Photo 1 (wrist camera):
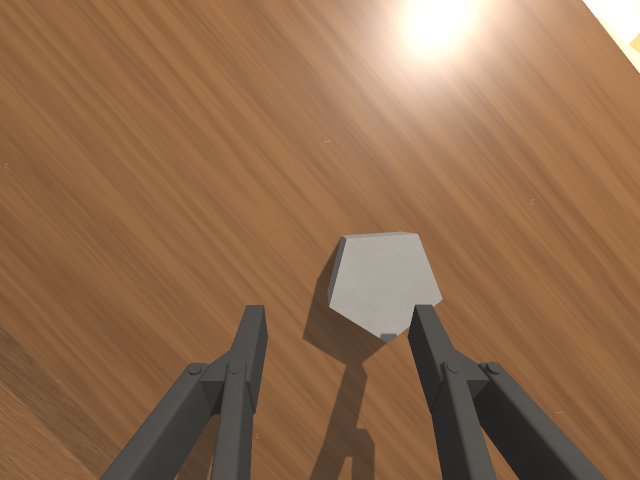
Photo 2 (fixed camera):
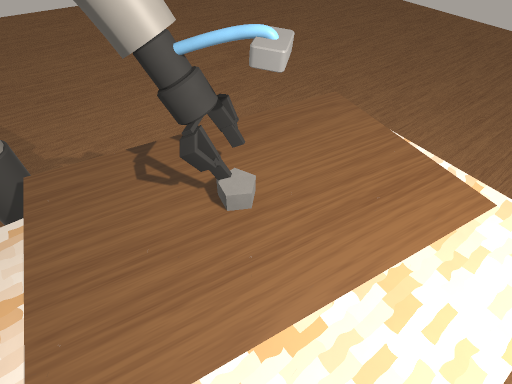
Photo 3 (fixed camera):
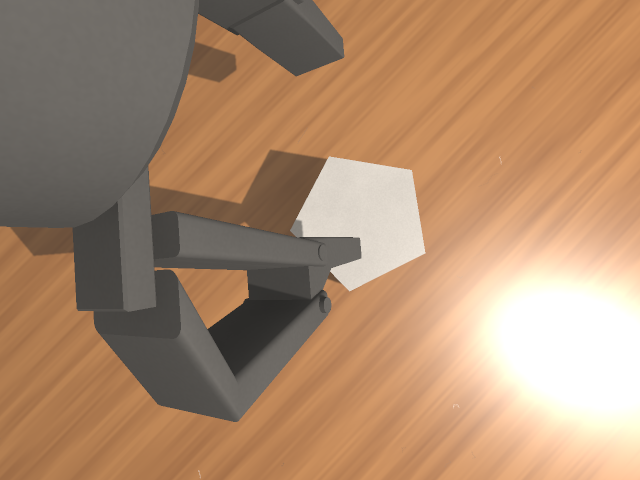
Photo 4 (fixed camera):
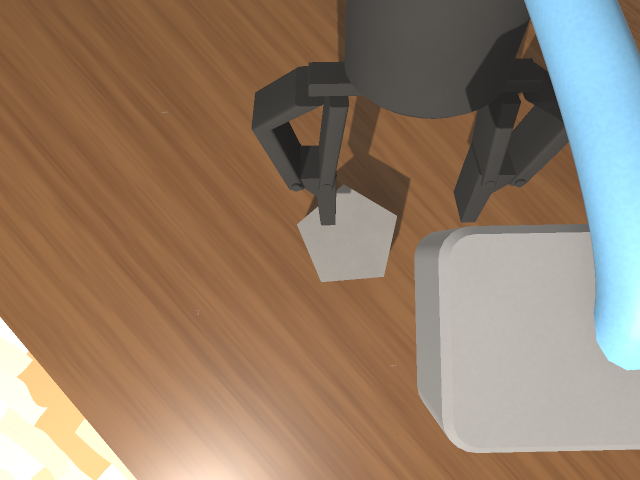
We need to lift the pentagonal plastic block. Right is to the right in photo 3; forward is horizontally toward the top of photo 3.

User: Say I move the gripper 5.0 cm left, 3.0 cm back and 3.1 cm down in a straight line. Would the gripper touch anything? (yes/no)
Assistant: no
